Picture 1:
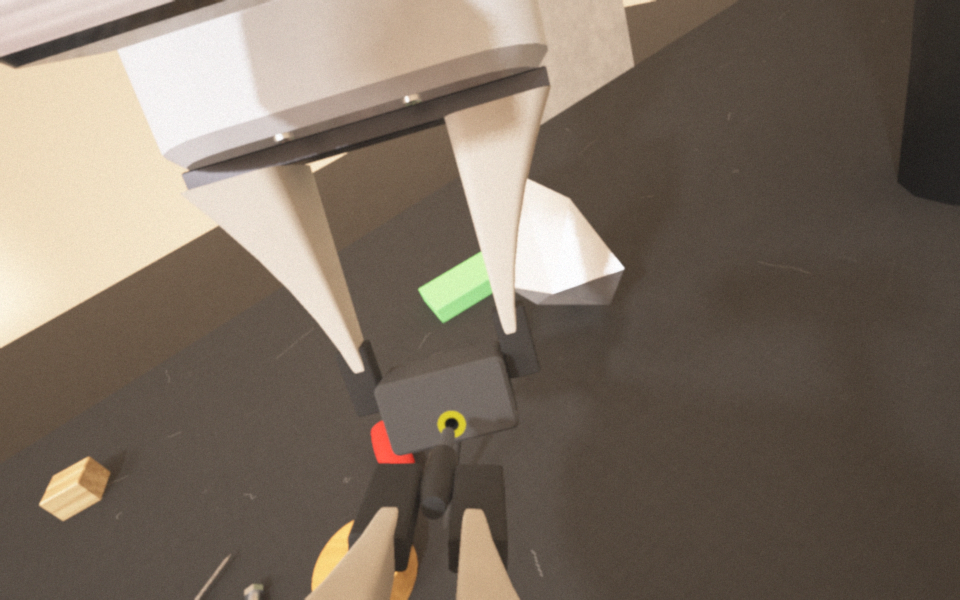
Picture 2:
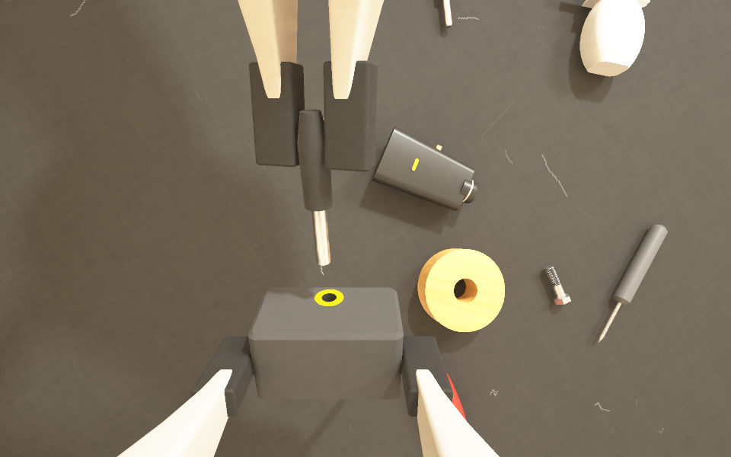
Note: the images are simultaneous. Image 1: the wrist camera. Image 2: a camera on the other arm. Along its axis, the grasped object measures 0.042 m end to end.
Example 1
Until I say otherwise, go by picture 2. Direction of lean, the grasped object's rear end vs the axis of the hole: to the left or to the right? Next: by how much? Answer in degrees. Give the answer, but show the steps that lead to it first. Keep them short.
Tip at (323, 263)
30 mm back along its center line: (314, 160)
If it were straight, that would be at (318, 159)
The difference has a component of 3.9 px to the left
At about 4.04 px/mm, that's 3.9 / 4.04 = 1.0 mm
Its rear end leans asin(1.0 / 30) = 2° that way, so its tip points to the right
=> left, 2°

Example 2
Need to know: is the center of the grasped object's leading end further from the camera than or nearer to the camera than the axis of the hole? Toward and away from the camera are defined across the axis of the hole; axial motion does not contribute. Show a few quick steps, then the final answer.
Picture 2: tip at (323, 263), hole at (329, 297)
Picture 1: tip at (448, 433), hole at (451, 424)
Let g be the gap along the axis, d the offset away from picture 2's camera, and s the offset to the right in picture 2
s ≈ -1.2 mm
In picture 2 it looks 9.6 mm out along the axis: 0.82 g + 0.57 d = 9.6
In picture 1 it looks -0.5 mm across the axis (right is positive): 0.54 d - 0.84 s = -0.5
Solving: g = 13.6 mm, d = -2.8 mm
=> nearer

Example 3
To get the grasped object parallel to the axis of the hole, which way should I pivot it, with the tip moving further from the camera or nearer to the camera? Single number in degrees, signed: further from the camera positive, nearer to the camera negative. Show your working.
Tip at (323, 263)
30 mm back along its center line: (314, 160)
If it were straight, that would be at (318, 159)
The difference has a component of 1.3 px nearer to the camera
At about 0.98 px/mm, that's 1.3 / 0.98 = 1.3 mm
Its rear end leans asin(1.3 / 30) = 2° that way, so its tip points further from the camera
=> -2

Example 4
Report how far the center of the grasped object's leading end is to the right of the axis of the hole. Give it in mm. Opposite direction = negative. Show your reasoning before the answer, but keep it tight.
Tip at (323, 263), hole at (329, 297)
Gap along the axis ≈ 13.5 mm
Pushed straight in, it lands at (325, 302)
Its miss has a component of 3.9 px to the left
Scale that way ≈ 3.32 px/mm
Offset = 3.9 / 3.32 = 1.2 mm
=> -1.2
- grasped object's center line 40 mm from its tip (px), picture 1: (434, 503)
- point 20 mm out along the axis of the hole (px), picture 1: (445, 452)
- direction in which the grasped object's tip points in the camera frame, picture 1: [0.02, -0.09, 1.00]
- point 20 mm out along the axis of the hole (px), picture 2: (326, 238)
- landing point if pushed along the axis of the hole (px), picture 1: (452, 415)
